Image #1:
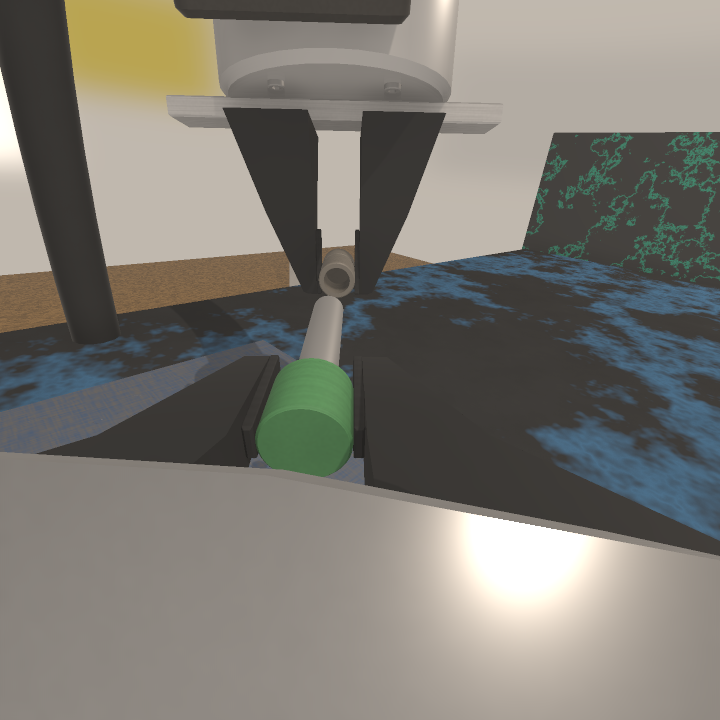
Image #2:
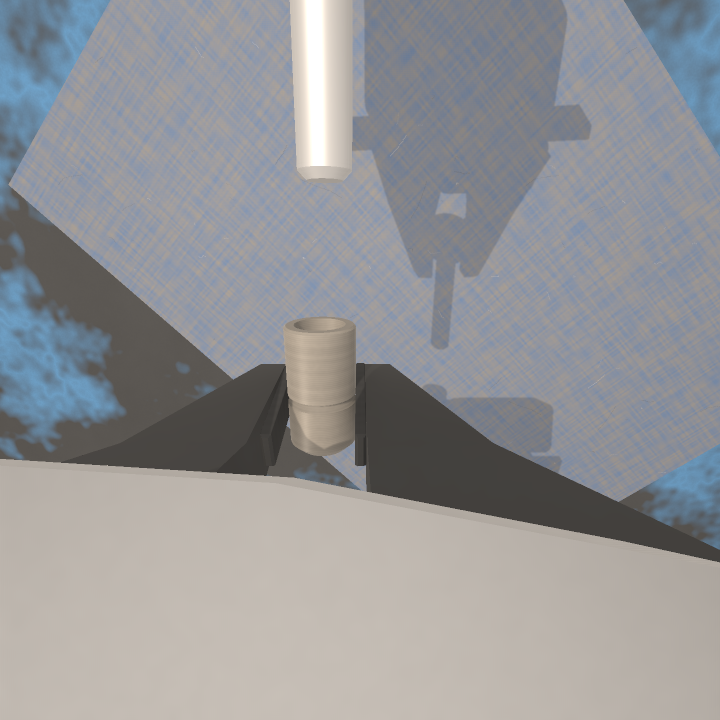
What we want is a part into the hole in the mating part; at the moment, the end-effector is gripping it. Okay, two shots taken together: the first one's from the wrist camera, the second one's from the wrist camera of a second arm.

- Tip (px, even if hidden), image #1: (328, 308)
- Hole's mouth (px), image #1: (336, 280)
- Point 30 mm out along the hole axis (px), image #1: (332, 310)
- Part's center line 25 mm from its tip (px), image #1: (322, 344)
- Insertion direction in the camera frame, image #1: [-0.02, -0.48, 0.88]
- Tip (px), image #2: (324, 180)
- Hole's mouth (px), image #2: (319, 324)
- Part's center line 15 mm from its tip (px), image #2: (322, 71)
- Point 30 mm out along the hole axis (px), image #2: (312, 136)
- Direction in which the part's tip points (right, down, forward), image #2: [-0.01, 0.95, 0.33]
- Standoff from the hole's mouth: 23.9 mm
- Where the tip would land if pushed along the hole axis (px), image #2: (328, 322)
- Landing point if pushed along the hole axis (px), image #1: (332, 284)

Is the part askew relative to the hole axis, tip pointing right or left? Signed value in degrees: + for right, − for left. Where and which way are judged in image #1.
0.5

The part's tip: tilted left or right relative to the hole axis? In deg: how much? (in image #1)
0.5° right

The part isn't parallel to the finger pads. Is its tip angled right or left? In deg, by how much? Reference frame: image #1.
0.5° right

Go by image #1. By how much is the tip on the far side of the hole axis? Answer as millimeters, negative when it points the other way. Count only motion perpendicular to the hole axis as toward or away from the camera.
1.7

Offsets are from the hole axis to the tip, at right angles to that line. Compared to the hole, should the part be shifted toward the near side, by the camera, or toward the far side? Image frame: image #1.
Toward the near side, 1.7 mm.

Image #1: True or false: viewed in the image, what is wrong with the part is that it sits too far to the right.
False

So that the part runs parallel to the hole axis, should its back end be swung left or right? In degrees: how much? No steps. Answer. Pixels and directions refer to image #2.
0.5° left
